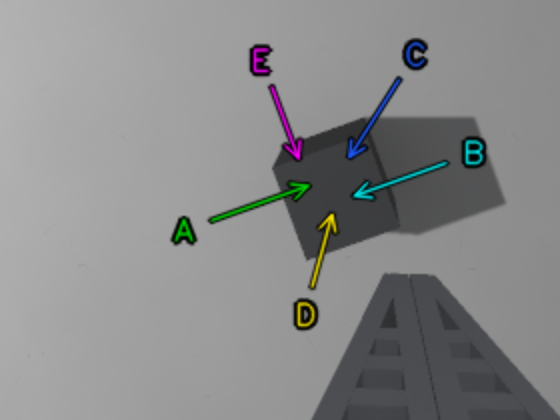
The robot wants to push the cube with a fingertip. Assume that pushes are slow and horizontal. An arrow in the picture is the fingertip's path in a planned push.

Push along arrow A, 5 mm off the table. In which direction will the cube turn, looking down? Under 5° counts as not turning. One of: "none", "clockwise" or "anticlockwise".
none
